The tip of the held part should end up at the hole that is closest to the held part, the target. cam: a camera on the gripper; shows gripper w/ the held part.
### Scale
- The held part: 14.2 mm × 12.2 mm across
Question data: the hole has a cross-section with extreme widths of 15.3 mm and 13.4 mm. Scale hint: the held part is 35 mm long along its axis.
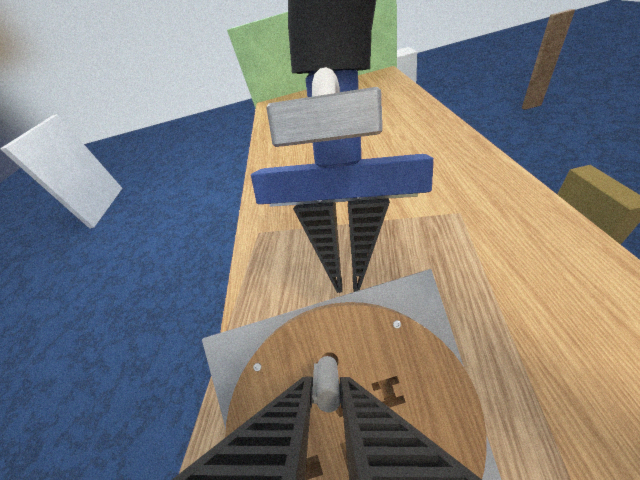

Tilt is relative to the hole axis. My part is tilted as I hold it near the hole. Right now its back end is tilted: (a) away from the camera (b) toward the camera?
a

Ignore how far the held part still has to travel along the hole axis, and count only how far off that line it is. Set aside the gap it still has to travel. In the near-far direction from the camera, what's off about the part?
It's too near the camera.

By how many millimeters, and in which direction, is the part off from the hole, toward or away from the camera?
10.1 mm toward the camera

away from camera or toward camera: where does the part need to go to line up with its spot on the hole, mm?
away from camera, 10.1 mm

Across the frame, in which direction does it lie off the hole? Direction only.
left

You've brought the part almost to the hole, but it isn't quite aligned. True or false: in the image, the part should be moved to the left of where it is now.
False

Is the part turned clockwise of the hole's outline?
Yes.
